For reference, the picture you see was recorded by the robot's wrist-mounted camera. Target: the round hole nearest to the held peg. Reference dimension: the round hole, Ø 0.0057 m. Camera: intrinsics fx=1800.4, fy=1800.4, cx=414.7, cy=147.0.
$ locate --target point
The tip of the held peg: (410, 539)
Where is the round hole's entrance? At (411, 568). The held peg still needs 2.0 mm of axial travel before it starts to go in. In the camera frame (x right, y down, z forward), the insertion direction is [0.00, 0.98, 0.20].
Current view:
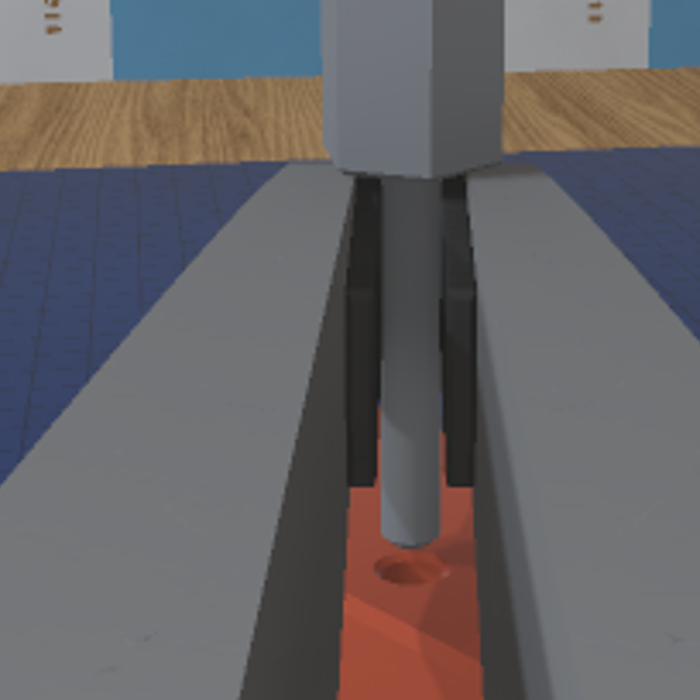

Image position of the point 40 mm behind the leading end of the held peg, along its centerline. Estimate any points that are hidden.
(411, 106)
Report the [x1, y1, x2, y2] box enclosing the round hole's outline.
[380, 554, 443, 581]
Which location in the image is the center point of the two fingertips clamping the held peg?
(411, 242)
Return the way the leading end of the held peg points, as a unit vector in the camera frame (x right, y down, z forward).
[0.00, 0.97, 0.26]
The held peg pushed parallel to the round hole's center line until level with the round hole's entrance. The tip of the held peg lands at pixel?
(411, 561)
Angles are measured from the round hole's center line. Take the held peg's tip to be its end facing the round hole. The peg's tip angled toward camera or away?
away
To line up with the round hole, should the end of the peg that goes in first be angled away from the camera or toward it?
toward
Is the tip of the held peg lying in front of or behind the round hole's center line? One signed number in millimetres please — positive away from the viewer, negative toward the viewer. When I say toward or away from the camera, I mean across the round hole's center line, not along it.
+1.5
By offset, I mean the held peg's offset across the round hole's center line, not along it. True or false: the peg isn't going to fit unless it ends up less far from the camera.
True
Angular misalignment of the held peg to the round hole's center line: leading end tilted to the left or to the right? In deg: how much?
Left, 0.3°
